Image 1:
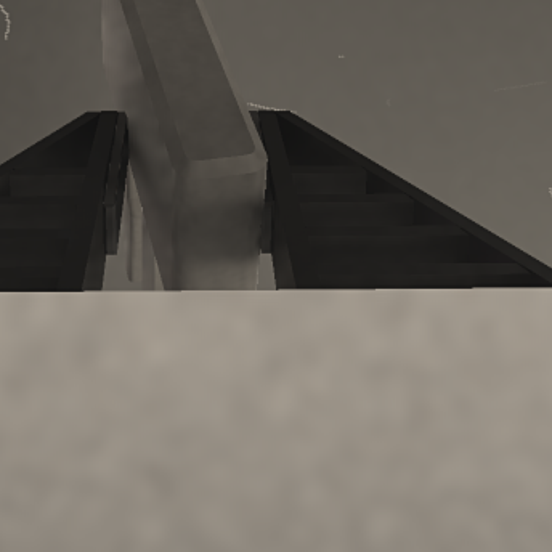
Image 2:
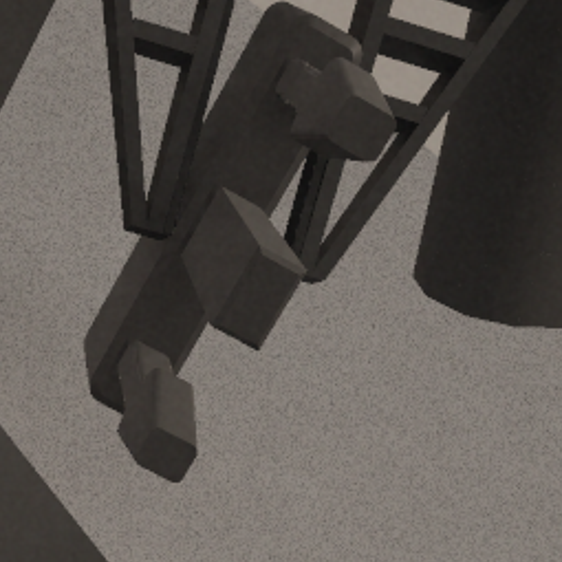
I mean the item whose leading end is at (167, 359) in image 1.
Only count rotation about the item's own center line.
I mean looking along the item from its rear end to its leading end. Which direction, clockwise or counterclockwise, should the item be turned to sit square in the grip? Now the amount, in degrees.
clockwise, 12°

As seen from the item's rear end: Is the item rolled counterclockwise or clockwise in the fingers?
counterclockwise

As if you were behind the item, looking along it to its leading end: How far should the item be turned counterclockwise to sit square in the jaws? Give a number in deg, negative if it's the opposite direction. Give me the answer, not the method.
-12

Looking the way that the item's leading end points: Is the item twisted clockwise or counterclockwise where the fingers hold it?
counterclockwise
